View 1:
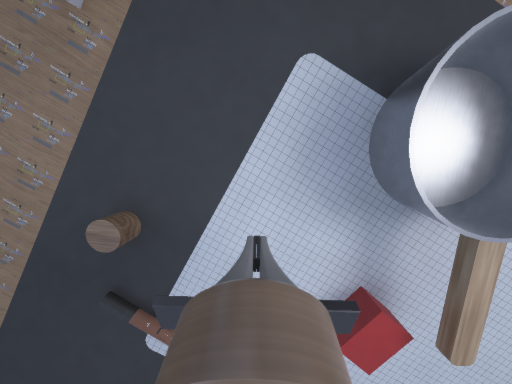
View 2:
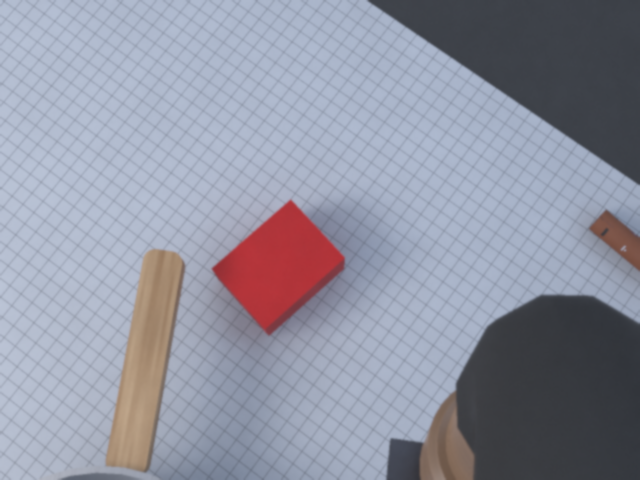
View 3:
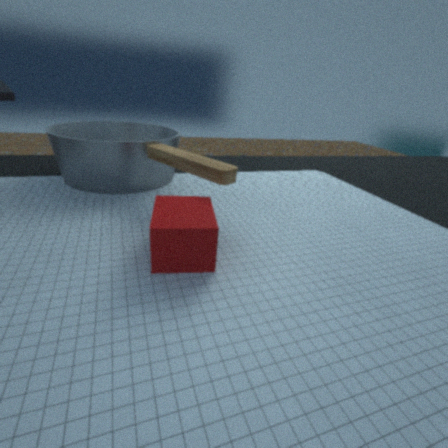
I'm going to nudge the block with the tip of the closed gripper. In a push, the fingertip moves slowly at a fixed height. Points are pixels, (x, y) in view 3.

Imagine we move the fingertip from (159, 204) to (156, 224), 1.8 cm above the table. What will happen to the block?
It slides, and turns counterclockwise by about 35° (seen from above).
